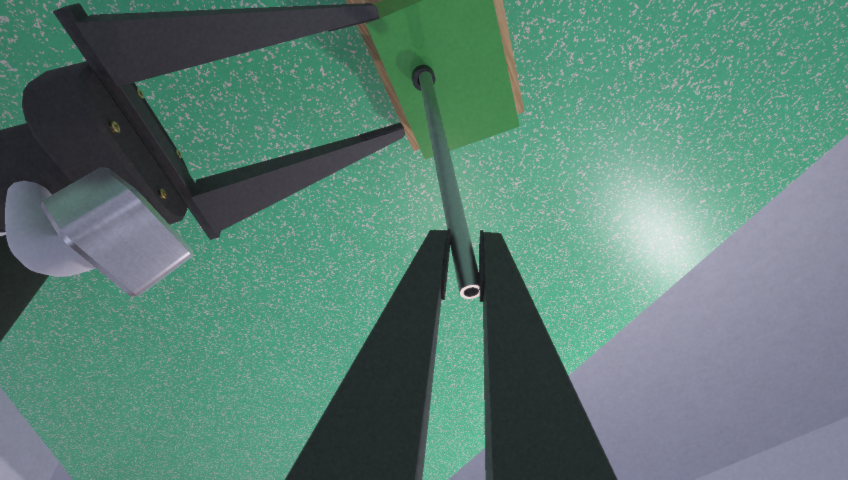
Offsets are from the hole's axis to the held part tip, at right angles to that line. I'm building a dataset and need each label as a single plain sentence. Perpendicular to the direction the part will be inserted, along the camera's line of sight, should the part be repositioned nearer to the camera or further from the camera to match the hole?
It should be repositioned further from the camera.
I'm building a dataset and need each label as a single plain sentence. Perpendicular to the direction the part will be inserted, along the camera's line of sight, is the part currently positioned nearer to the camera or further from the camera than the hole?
It is positioned nearer to the camera.
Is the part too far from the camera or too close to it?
Too close to the camera, by 4.6 mm.
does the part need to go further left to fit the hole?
yes
